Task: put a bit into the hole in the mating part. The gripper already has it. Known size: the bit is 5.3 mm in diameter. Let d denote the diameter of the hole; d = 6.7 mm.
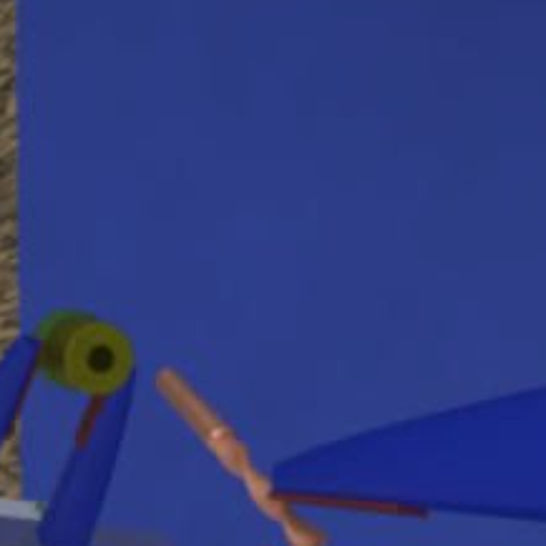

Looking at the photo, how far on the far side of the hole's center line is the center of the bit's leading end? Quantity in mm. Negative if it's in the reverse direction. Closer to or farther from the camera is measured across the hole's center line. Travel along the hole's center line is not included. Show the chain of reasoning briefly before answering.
Leading end at (166, 379), hole at (100, 359)
Gap along the axis ≈ 23.0 mm
Pushed straight in, it lands at (122, 363)
Its miss has a component of 21.7 px away from the camera
Scale that way ≈ 4.01 px/mm
Offset = 21.7 / 4.01 = 5.4 mm
Final answer: 5.4
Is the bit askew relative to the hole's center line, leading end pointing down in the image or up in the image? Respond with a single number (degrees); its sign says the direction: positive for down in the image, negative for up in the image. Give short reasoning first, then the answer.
Leading end at (166, 379)
50 mm back along its center line: (286, 513)
If it were straight, that would be at (311, 433)
The difference has a component of 84.5 px down in the image
At about 6.49 px/mm, that's 84.5 / 6.49 = 13.0 mm
Its back end leans asin(13.0 / 50) = 15° that way, so its leading end points up in the image
Final answer: -15
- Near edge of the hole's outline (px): (87, 354)
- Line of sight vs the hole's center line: 23 degrees
